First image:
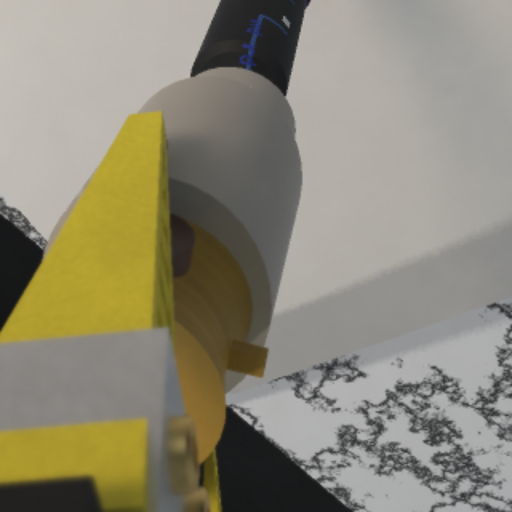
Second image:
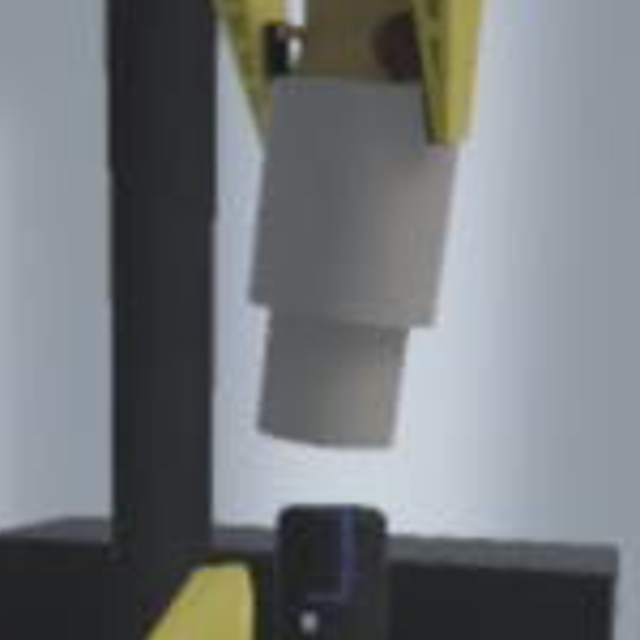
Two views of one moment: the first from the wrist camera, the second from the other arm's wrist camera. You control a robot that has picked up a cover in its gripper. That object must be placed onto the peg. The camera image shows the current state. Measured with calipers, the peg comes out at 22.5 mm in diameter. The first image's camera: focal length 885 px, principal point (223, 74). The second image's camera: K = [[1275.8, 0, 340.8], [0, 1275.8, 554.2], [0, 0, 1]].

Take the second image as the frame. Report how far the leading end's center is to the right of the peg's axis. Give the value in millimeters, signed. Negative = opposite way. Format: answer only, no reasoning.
-2
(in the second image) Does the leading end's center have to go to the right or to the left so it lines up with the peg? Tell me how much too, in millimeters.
Right, 2 mm
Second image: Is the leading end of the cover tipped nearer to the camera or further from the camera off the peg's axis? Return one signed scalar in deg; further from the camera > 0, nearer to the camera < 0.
7
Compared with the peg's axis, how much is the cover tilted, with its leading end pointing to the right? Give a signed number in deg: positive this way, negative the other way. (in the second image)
-6
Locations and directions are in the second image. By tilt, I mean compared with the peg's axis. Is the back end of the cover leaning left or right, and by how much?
Right, 6°
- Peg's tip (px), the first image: (237, 87)
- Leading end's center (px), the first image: (232, 126)
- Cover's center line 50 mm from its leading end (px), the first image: (176, 248)
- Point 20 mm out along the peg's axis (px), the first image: (221, 135)
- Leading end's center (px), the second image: (324, 436)
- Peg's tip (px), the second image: (332, 506)
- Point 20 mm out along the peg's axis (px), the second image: (334, 404)
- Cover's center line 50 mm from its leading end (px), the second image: (357, 173)
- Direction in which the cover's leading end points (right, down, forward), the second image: [-0.13, 0.96, 0.25]
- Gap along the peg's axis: 14 mm
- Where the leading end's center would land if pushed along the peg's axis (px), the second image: (322, 506)
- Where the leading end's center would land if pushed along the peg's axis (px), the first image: (242, 94)
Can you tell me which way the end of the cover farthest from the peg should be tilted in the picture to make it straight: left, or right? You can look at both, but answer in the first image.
Right
